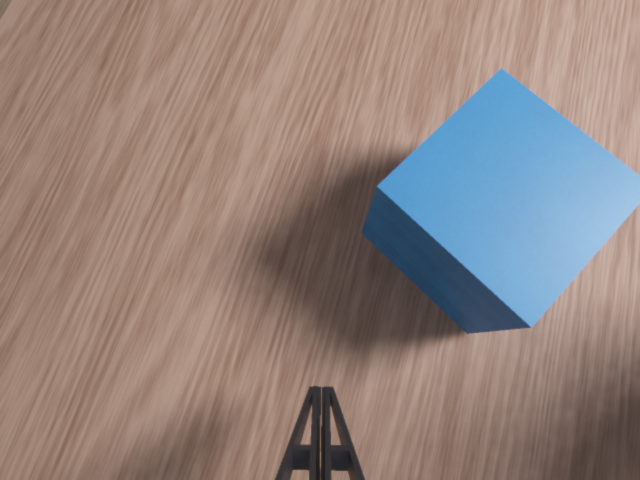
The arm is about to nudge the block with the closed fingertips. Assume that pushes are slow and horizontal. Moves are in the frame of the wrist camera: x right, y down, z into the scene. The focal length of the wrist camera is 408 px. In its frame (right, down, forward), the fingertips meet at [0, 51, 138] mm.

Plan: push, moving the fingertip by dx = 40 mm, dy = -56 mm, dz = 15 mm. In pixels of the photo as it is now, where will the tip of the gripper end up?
[427, 226]

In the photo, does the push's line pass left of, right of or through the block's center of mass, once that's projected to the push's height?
Left of it

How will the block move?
It slides, and turns clockwise by about 10° (seen from above).
